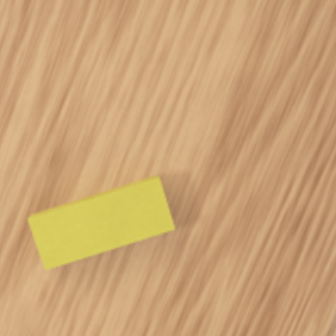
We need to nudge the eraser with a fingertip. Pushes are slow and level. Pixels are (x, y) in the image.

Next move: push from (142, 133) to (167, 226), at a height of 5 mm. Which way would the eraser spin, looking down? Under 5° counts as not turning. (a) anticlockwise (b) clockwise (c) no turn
b
